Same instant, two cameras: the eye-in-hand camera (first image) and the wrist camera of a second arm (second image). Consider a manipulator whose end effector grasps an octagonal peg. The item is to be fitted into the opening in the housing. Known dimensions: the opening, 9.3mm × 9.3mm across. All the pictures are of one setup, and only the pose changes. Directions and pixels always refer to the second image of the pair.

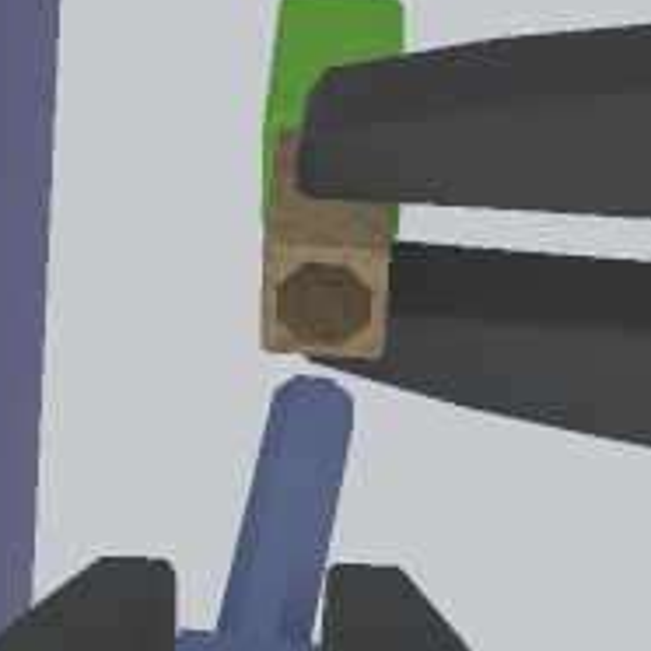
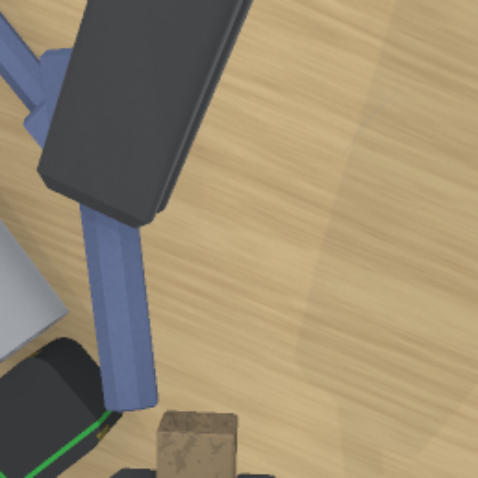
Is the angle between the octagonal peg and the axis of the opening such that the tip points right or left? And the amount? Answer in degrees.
7° right
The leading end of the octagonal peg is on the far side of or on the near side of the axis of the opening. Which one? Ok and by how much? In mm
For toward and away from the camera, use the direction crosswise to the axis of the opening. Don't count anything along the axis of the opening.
2 mm to the far side
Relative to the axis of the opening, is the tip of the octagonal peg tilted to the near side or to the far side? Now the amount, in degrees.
7° to the near side
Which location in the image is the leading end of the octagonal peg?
(132, 407)
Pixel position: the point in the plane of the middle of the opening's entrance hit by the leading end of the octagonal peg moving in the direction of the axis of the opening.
(132, 418)

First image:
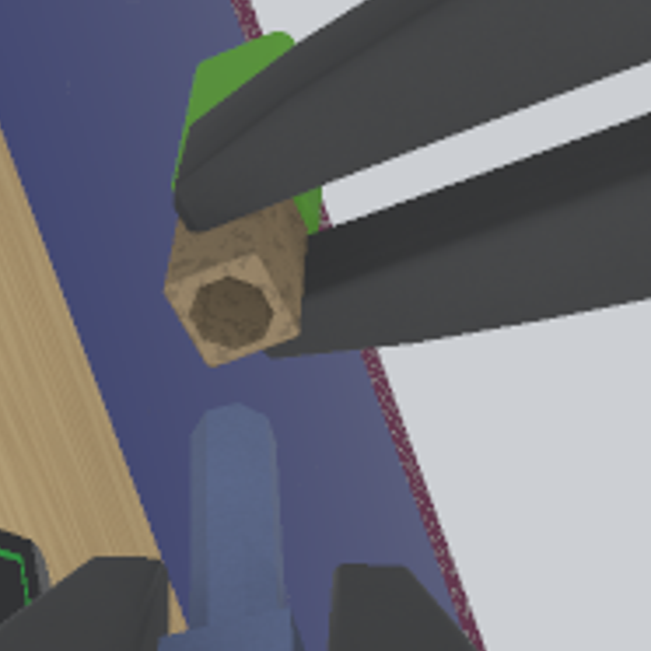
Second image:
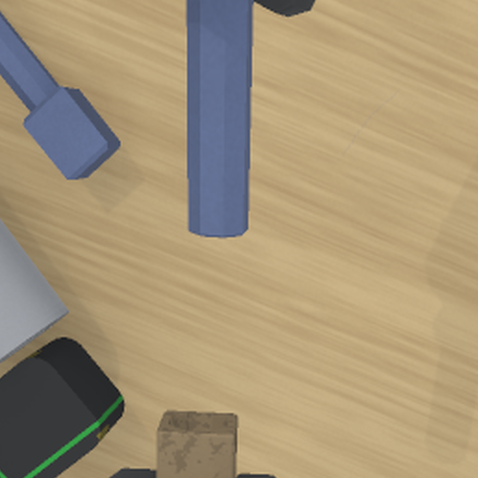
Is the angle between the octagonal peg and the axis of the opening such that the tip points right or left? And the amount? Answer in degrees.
1° right
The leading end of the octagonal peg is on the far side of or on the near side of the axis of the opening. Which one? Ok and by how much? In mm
4 mm to the near side
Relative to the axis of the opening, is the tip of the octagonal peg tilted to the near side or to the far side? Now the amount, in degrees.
5° to the far side
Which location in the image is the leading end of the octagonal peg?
(218, 232)
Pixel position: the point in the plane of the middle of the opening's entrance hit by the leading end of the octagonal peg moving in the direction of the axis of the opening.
(212, 430)

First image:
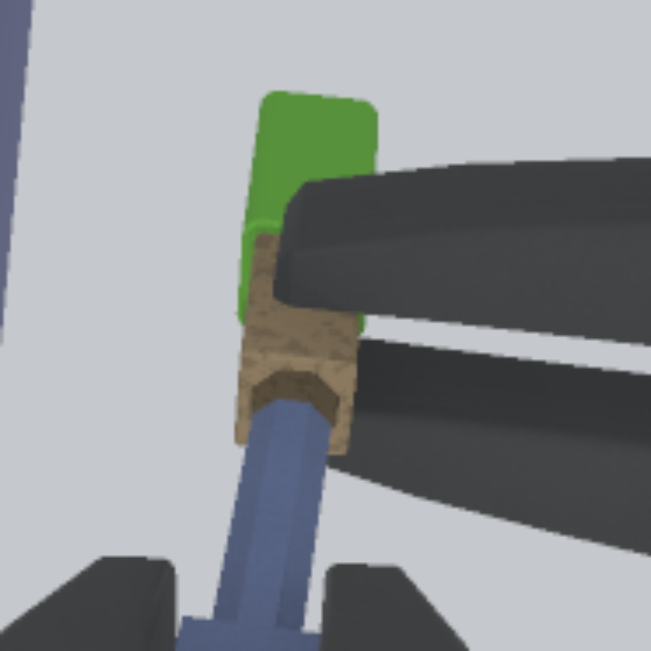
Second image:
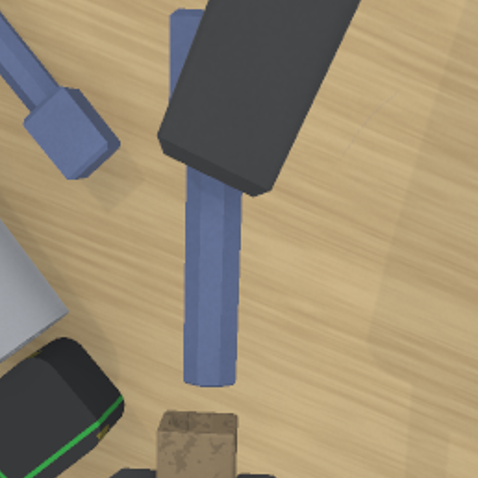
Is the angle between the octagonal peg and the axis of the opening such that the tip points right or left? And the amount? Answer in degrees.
0°
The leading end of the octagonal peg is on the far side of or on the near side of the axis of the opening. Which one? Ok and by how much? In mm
0 mm
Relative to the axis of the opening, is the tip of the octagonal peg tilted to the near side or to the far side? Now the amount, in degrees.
3° to the near side
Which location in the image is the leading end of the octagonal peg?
(209, 382)
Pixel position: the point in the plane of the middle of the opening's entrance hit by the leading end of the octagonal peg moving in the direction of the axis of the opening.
(208, 422)

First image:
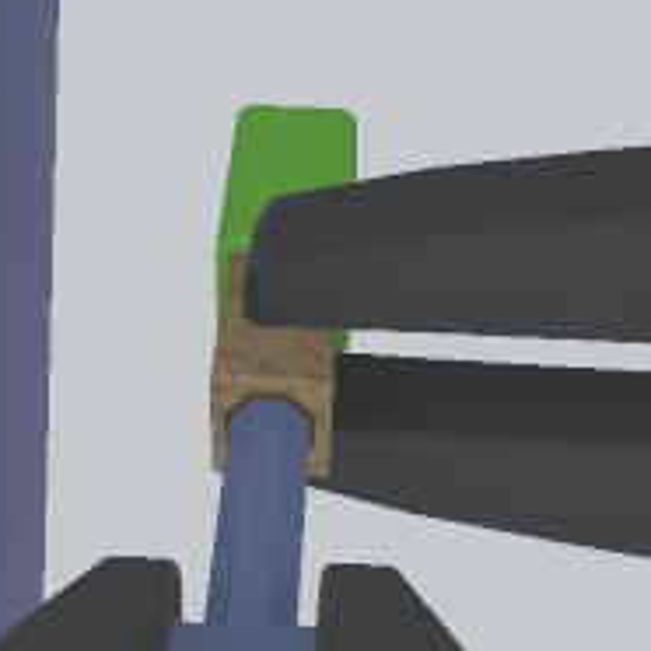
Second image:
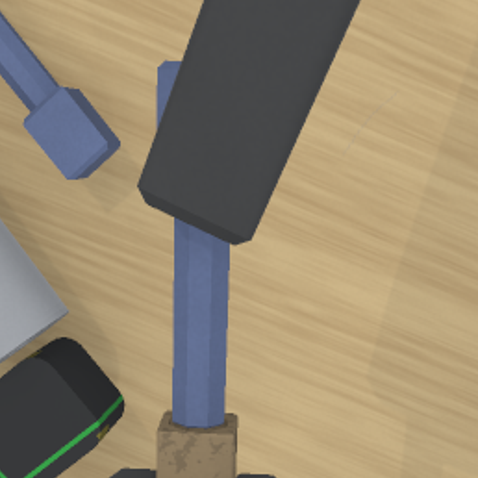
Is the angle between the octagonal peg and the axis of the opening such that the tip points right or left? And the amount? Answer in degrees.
0°
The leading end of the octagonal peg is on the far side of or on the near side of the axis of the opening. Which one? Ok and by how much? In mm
0 mm
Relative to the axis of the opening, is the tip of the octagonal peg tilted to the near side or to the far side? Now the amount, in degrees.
0°
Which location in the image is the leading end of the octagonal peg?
(198, 421)
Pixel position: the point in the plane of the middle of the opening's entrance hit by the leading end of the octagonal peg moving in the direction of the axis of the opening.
(198, 422)
